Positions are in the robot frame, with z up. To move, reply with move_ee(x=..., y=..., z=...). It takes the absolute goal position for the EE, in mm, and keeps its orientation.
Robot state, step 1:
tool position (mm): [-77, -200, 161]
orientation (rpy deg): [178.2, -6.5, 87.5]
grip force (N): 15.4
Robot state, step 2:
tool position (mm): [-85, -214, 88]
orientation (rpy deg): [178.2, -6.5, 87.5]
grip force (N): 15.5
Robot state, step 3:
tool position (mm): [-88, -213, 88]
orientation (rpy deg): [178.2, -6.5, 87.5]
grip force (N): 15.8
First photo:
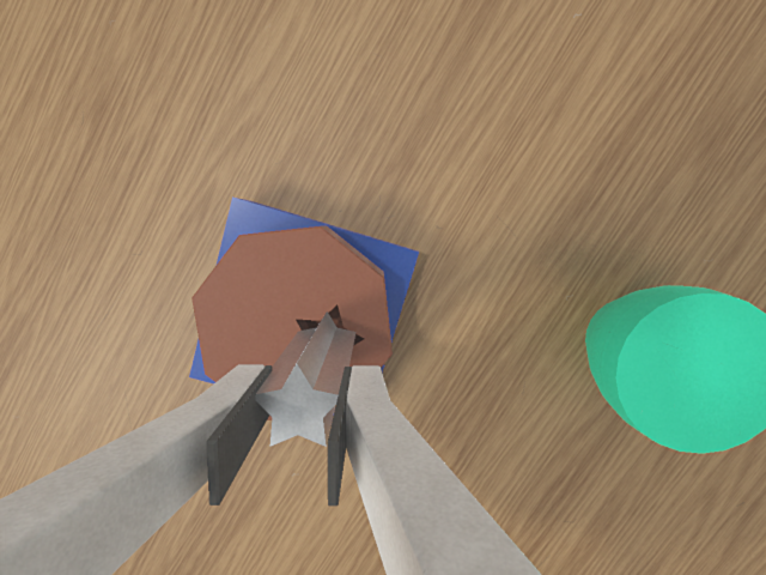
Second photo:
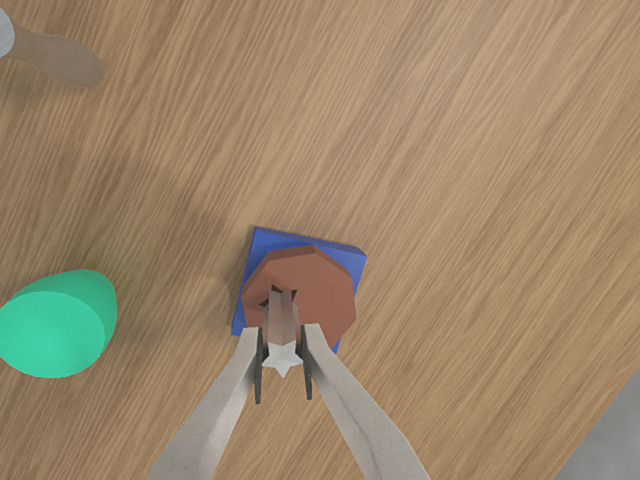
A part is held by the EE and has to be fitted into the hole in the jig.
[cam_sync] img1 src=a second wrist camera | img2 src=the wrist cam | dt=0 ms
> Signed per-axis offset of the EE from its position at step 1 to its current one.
[-11, -13, -73]

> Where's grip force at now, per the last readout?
15.8 N
